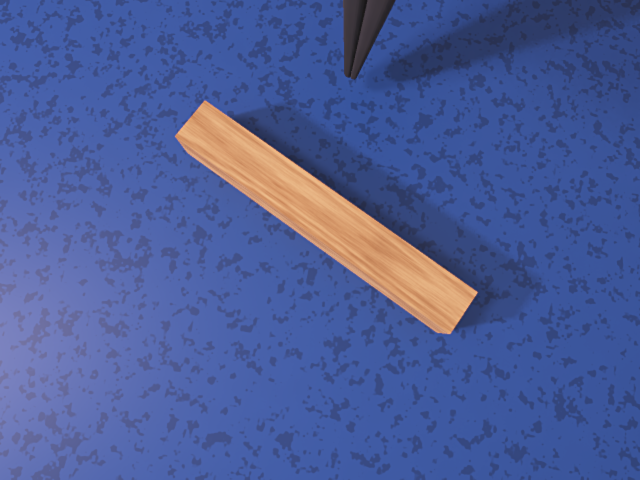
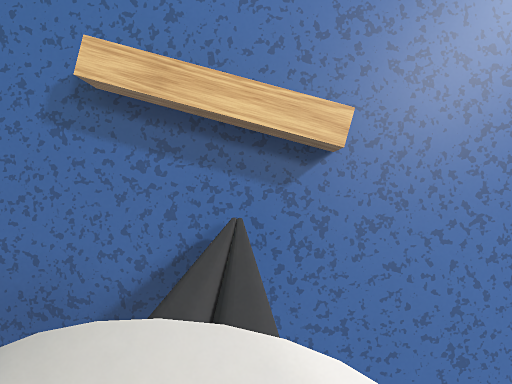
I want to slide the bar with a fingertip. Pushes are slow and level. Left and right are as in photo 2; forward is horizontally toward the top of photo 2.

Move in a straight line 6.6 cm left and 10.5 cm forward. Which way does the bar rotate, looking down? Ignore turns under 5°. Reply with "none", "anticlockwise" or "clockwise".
clockwise
